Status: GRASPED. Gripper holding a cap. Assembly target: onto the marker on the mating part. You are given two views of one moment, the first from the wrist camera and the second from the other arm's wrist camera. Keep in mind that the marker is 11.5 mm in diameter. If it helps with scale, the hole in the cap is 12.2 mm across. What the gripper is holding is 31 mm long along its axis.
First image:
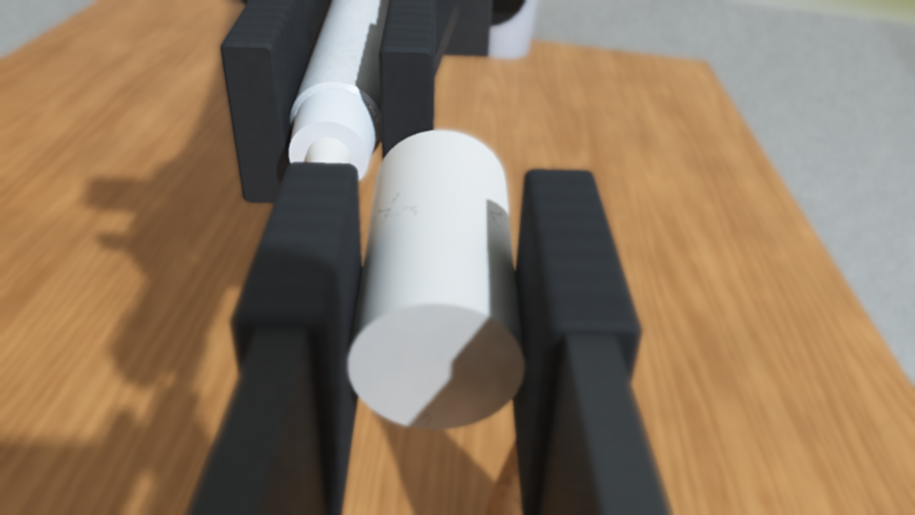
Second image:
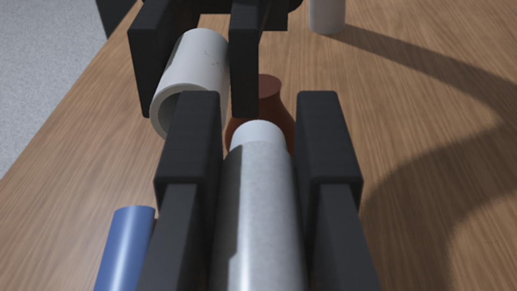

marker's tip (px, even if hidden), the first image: (323, 179)
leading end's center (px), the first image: (440, 187)
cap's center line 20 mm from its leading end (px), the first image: (438, 291)
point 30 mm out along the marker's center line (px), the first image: (280, 344)
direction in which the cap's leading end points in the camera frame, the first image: [0.00, -0.60, 0.80]
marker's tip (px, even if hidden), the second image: (258, 127)
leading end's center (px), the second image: (187, 118)
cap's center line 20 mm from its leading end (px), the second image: (198, 75)
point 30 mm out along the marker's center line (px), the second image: (258, 65)
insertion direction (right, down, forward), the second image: [0.00, 0.57, -0.82]
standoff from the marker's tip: 2 mm
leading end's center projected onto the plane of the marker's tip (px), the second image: (185, 124)
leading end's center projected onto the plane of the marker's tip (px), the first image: (441, 177)
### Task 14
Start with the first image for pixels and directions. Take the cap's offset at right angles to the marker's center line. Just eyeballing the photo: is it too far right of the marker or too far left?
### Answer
It's too far right.
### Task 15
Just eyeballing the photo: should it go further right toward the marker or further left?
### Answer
It should go further left.
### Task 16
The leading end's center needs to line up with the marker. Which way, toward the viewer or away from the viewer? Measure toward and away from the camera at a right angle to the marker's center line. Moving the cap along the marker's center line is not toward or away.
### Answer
away
